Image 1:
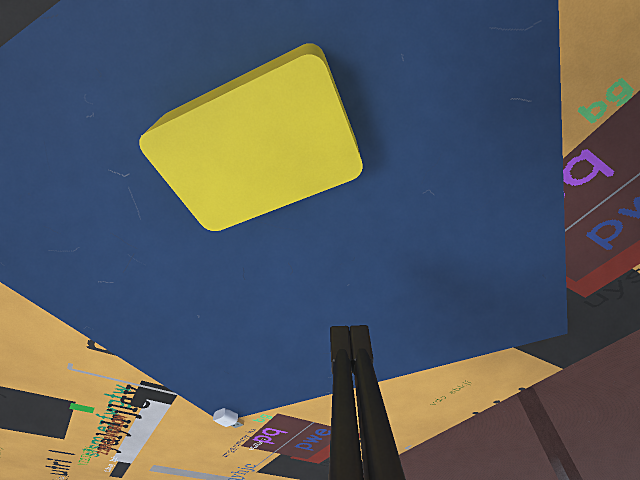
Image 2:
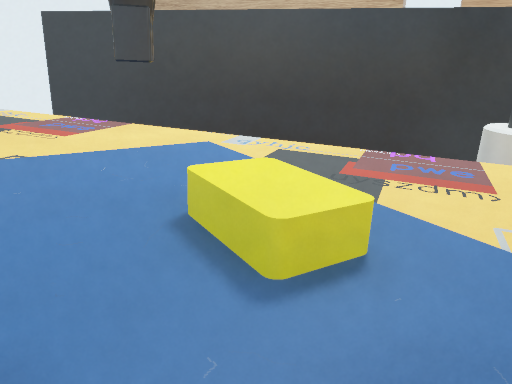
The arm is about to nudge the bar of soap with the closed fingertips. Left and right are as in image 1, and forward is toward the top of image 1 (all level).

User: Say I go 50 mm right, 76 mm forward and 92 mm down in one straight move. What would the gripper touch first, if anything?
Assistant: The table
